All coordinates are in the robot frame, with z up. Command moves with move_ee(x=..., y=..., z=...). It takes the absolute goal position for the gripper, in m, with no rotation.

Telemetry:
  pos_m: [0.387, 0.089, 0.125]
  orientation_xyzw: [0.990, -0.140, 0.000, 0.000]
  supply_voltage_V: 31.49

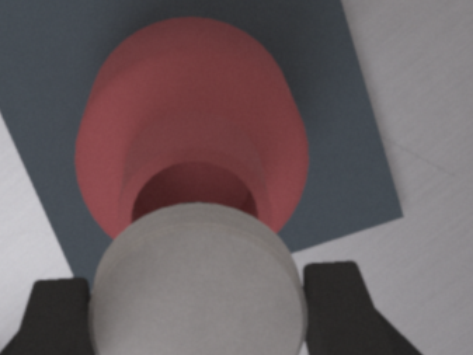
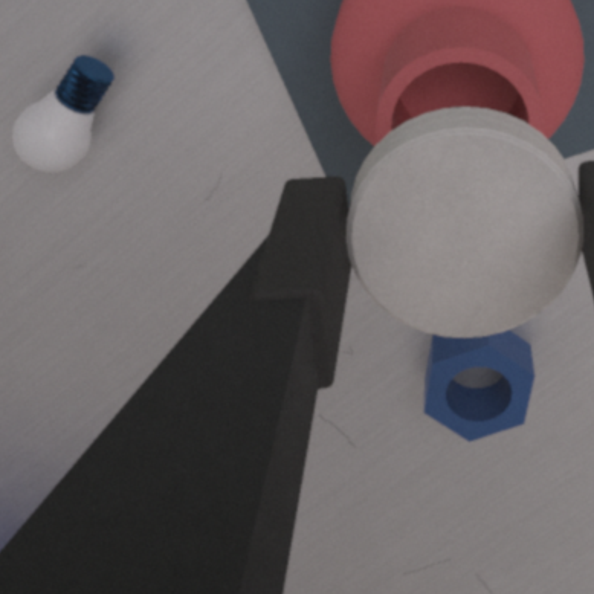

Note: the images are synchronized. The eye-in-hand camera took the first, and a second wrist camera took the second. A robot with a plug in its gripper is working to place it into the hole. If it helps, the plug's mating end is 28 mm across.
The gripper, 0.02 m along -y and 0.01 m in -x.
move_ee(x=0.377, y=0.069, z=0.125)
